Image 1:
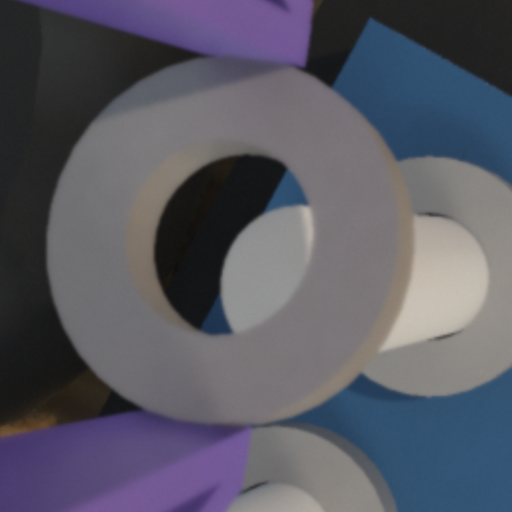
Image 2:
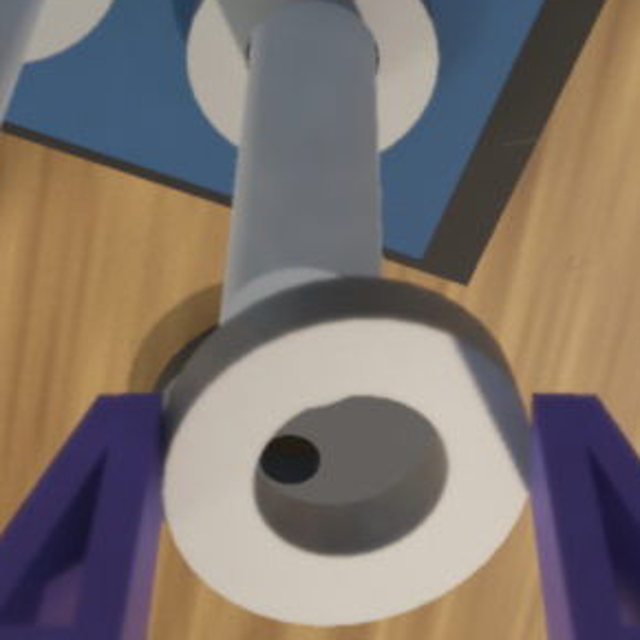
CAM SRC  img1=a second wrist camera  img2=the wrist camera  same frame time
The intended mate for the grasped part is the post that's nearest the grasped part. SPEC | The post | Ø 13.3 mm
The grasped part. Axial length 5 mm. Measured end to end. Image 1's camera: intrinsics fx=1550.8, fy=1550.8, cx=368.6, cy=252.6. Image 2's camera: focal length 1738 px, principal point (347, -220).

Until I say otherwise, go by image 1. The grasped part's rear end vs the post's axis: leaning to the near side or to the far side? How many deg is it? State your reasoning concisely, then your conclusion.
Leading end at (242, 246)
10 mm back along its center line: (194, 227)
If it were straight, that would be at (191, 247)
The difference has a component of 3.6 px to the near side
At about 13.81 px/mm, that's 3.6 / 13.81 = 0.3 mm
Its rear end leans asin(0.3 / 10) = 2° that way, so its leading end points to the far side
So: 2° to the near side

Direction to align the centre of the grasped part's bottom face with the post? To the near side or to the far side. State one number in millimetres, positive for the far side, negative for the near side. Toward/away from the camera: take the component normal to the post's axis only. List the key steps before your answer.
Image 1: leading end at (242, 246), post at (298, 287)
Image 2: leading end at (341, 426), post at (301, 338)
Let g be the gap along the axis, d the offset away from image 1's camera, and s the offset downward in image 1
s ≈ -3.4 mm
In image 1 it looks 3.9 mm out along the axis: 0.31 g + 0.95 d + 0.04 s = 3.9
In image 2 it looks 6.0 mm out along the axis: 0.6 g - 0.77 d + 0.19 s = 6.0
Solving: g = 11.7 mm, d = 0.4 mm
So: -0.4

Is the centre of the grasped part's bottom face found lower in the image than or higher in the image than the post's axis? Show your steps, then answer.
Leading end at (242, 246), post at (298, 287)
Gap along the axis ≈ 11.6 mm
Pushed straight on, it lands at (291, 246)
Its miss has a component of 41.5 px toward the top of the picture
Scale that way ≈ 12.34 px/mm
Offset = 41.5 / 12.34 = 3.4 mm
So: Higher

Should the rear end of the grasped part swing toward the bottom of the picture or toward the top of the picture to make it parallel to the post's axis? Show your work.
Leading end at (242, 246)
10 mm back along its center line: (194, 227)
If it were straight, that would be at (191, 247)
The difference has a component of 19.8 px toward the top of the picture
At about 14.78 px/mm, that's 19.8 / 14.78 = 1.3 mm
Its rear end leans asin(1.3 / 10) = 7° that way, so its leading end points toward the bottom of the picture
So: Down
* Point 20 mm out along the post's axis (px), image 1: (207, 295)
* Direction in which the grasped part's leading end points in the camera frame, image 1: [0.24, 0.13, 0.96]
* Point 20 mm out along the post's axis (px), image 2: (294, 523)
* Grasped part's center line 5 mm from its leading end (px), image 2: (350, 474)
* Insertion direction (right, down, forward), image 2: [0.00, -0.33, 0.94]
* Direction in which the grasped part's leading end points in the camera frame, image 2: [-0.14, -0.33, 0.94]
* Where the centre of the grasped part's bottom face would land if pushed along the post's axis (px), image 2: (341, 327)

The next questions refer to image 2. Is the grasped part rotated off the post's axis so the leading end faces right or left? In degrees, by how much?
8° left

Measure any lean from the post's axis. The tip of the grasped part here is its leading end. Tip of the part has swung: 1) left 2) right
1
